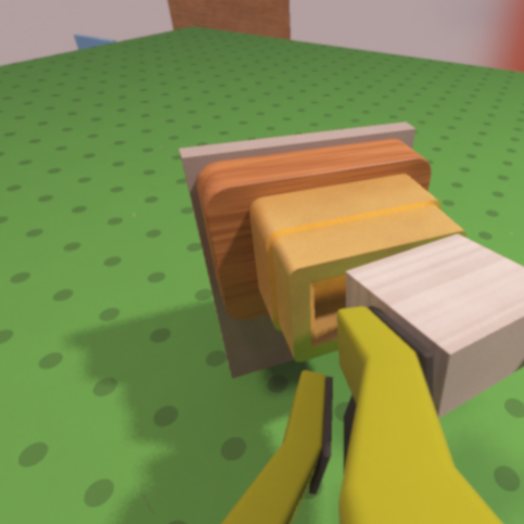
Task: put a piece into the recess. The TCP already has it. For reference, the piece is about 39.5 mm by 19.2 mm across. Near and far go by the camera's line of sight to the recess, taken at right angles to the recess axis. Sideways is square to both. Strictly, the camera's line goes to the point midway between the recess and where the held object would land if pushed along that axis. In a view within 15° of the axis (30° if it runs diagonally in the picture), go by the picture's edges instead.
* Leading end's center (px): x=403, y=280
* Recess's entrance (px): x=379, y=298
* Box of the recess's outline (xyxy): [316, 254, 442, 341]
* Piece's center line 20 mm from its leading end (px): x=454, y=316
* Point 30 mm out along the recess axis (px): x=426, y=363
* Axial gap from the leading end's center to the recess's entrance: 0.014 m
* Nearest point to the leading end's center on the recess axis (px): x=399, y=325
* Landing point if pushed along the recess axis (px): x=380, y=253
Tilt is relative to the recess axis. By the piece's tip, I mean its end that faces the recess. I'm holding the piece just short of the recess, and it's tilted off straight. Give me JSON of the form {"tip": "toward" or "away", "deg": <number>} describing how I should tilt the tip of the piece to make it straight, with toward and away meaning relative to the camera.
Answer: {"tip": "toward", "deg": 2}
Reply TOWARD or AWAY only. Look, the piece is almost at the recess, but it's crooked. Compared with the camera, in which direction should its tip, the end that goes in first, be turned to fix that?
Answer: TOWARD
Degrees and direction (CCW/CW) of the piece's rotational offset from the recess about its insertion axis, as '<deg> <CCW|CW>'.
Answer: 2 CW
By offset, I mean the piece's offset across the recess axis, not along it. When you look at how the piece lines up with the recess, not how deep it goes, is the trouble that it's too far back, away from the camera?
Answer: No
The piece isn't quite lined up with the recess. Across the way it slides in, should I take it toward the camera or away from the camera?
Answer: away
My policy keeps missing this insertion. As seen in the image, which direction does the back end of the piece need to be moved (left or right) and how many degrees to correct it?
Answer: Left, 12 degrees
